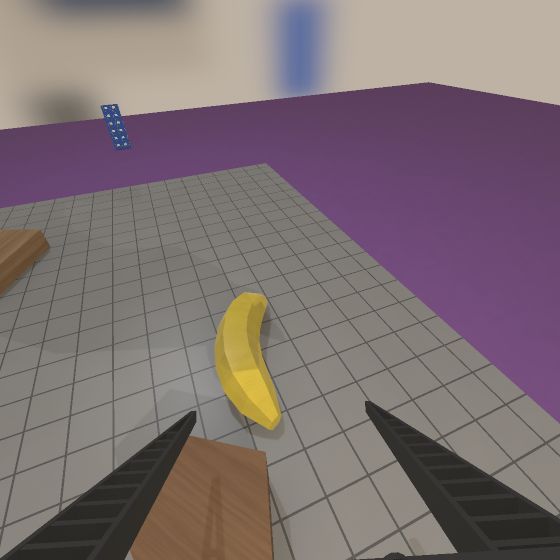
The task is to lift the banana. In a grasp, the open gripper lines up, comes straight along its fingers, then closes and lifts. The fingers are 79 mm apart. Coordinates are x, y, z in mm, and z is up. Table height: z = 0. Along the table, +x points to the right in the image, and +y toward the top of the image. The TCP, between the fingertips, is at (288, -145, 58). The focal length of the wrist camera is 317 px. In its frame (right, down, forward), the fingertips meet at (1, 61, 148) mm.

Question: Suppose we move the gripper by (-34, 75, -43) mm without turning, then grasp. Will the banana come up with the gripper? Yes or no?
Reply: Yes

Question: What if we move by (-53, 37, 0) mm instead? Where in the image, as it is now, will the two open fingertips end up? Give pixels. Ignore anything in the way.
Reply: (115, 353) and (257, 346)

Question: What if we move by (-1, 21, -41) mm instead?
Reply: (215, 416) and (346, 408)

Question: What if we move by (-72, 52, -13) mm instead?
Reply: (102, 347) and (229, 341)

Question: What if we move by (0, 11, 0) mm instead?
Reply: (201, 393) and (360, 384)
